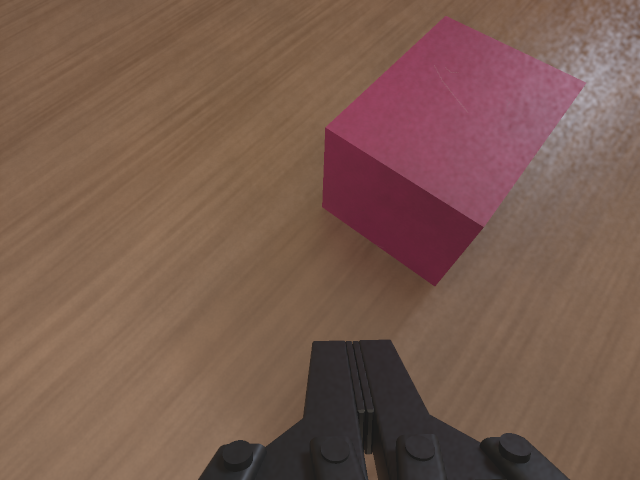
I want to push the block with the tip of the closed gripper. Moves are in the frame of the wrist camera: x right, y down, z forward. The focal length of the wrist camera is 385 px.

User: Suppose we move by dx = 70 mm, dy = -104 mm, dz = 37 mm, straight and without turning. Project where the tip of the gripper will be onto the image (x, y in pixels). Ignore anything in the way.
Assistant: (545, 26)

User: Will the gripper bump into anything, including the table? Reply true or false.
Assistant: true
